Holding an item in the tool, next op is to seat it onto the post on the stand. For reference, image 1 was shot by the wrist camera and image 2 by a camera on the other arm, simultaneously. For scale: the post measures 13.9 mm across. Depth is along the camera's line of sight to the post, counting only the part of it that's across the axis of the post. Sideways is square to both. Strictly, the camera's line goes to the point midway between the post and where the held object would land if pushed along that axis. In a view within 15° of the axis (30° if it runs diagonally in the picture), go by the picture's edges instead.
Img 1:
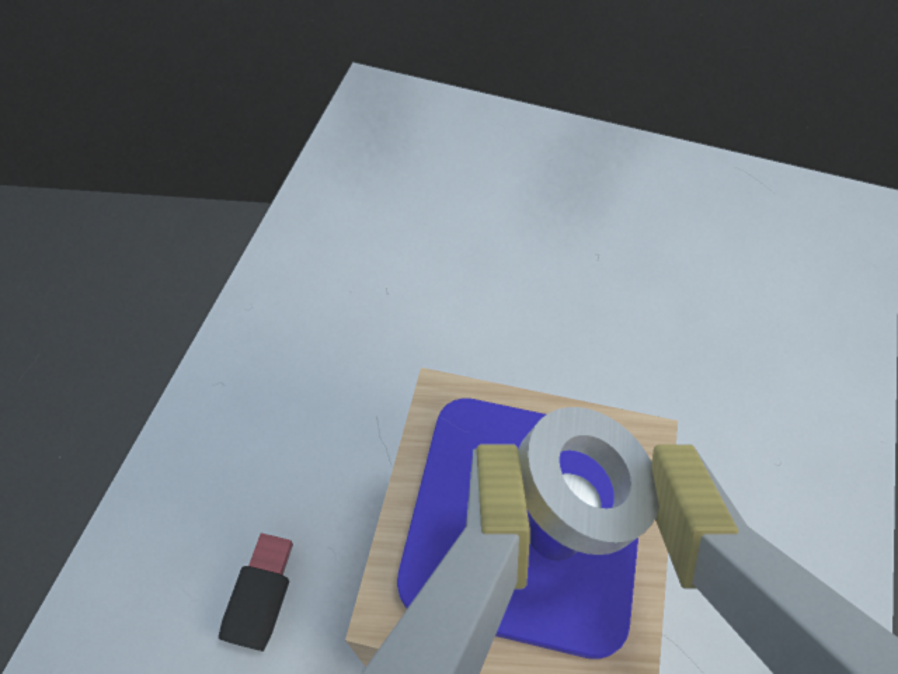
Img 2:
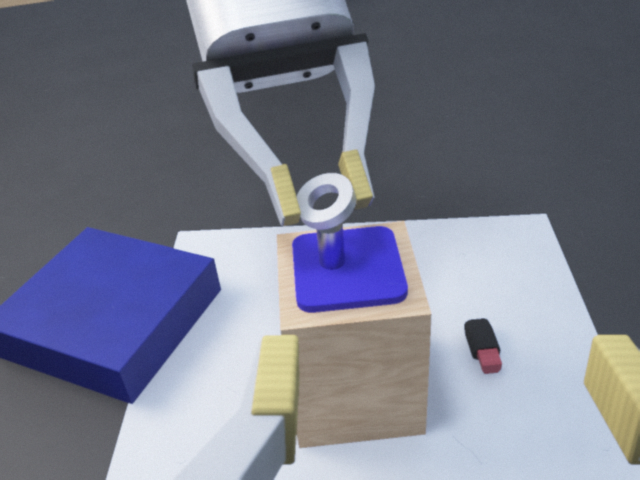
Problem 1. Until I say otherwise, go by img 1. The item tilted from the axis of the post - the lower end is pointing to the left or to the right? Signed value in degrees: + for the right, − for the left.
-12.9

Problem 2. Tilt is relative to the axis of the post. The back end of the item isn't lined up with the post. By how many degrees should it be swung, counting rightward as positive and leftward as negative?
-12.9°

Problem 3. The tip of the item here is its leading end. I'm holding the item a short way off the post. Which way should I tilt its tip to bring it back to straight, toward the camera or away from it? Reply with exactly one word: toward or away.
away
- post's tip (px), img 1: (570, 503)
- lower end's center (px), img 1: (579, 485)
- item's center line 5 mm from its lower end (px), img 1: (591, 474)
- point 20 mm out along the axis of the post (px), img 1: (586, 473)
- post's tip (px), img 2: (329, 225)
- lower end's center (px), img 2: (327, 205)
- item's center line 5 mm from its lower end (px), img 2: (324, 199)
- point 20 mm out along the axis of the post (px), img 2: (326, 193)
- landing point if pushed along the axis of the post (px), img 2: (329, 225)
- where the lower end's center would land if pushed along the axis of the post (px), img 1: (570, 503)

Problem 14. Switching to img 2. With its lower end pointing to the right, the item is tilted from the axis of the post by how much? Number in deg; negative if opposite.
17.0

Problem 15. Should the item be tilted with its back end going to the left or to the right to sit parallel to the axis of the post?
right
